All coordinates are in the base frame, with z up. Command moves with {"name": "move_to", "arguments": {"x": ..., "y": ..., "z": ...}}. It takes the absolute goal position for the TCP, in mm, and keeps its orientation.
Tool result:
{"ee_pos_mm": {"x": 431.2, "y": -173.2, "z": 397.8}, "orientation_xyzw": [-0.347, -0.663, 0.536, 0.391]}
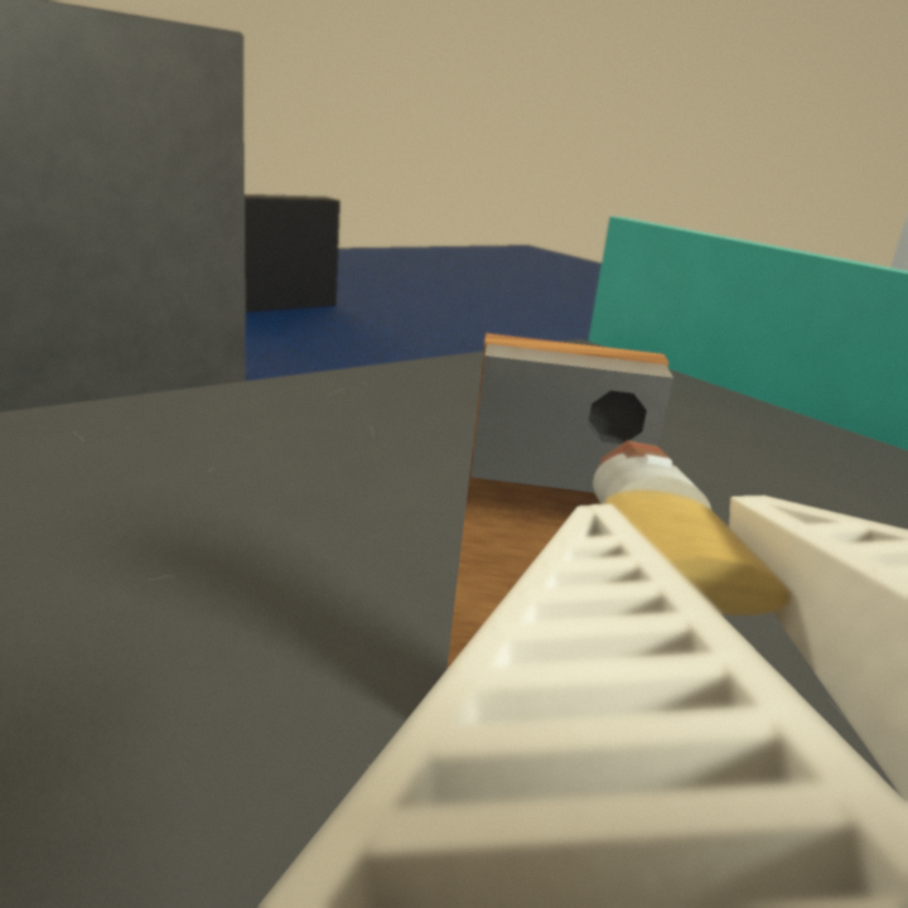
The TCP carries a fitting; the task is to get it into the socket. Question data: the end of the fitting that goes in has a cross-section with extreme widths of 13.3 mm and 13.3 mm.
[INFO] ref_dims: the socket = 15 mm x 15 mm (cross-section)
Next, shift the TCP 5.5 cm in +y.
{"name": "move_to", "arguments": {"x": 431.2, "y": -118.2, "z": 397.8}}
